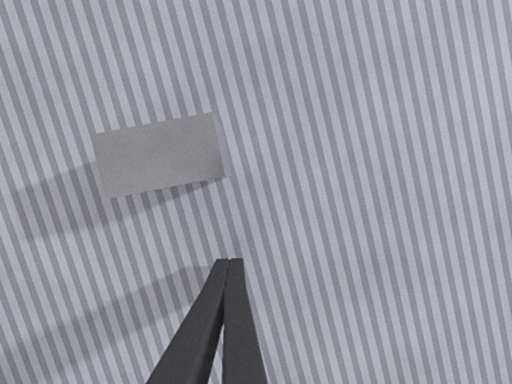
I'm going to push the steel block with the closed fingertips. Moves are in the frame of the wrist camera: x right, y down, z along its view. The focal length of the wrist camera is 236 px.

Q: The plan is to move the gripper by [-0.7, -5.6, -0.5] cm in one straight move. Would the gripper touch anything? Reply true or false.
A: true

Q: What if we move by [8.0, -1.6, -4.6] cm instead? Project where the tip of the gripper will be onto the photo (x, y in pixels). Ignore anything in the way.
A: [452, 270]

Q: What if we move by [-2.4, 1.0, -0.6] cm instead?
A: [181, 296]

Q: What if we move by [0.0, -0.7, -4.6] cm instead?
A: [214, 298]
